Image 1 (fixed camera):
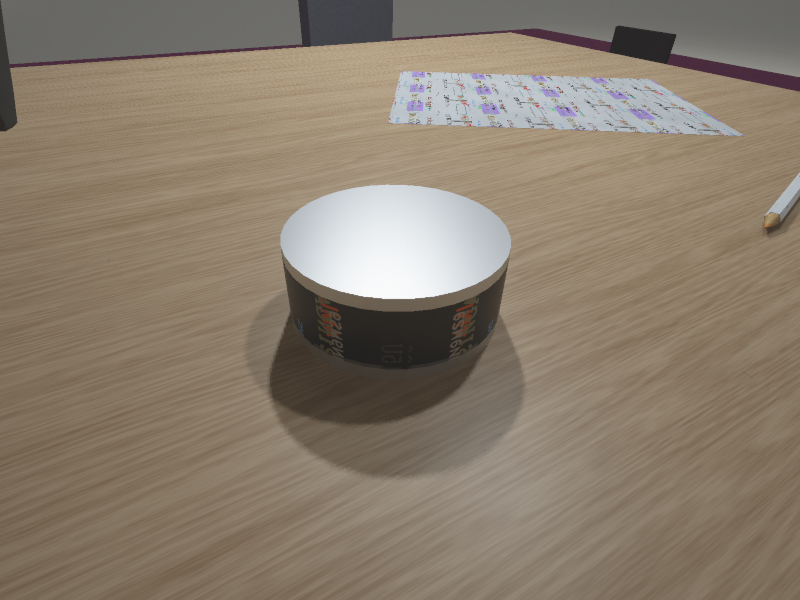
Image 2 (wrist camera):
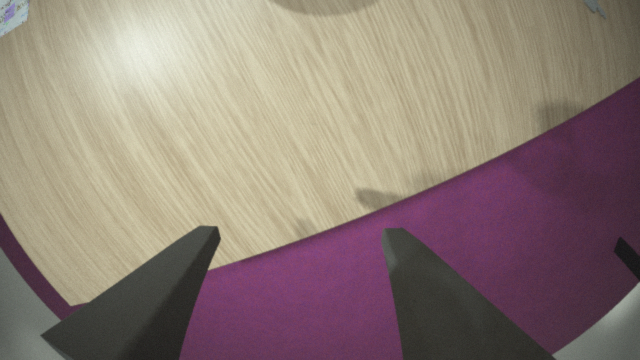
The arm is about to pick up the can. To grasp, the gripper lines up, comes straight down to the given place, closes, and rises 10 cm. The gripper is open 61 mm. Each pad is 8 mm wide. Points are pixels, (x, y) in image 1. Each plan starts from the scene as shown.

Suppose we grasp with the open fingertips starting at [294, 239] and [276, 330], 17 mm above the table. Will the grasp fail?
Yes

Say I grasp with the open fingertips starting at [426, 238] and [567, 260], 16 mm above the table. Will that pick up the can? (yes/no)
no
